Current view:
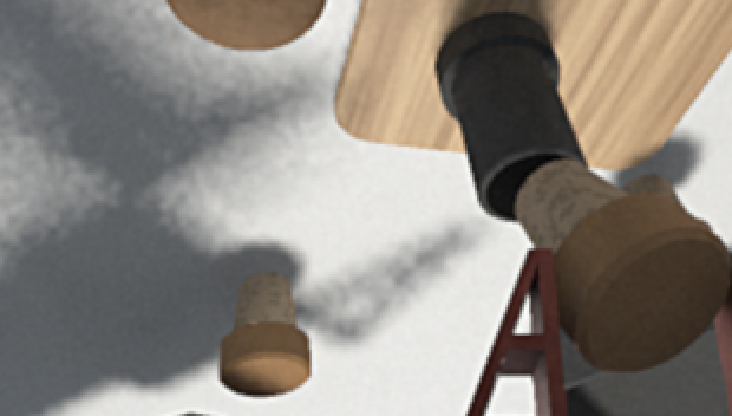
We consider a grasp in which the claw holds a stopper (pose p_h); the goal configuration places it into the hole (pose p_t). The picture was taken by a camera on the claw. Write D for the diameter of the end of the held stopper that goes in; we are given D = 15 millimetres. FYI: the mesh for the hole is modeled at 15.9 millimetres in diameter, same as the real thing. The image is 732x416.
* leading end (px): (555, 198)
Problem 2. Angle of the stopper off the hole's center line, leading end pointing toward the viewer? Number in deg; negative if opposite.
-12
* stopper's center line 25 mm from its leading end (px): (660, 307)
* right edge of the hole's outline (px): (582, 172)
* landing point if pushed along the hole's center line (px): (538, 149)
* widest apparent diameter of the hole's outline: 100 px
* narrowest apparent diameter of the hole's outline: 62 px
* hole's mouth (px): (534, 188)
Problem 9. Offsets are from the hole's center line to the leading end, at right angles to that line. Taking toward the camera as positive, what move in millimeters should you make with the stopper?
-8.4 mm
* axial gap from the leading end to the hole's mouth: 9.7 mm
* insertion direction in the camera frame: [-0.16, -0.74, 0.65]
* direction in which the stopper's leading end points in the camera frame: [-0.35, -0.48, 0.80]
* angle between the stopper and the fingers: 35°
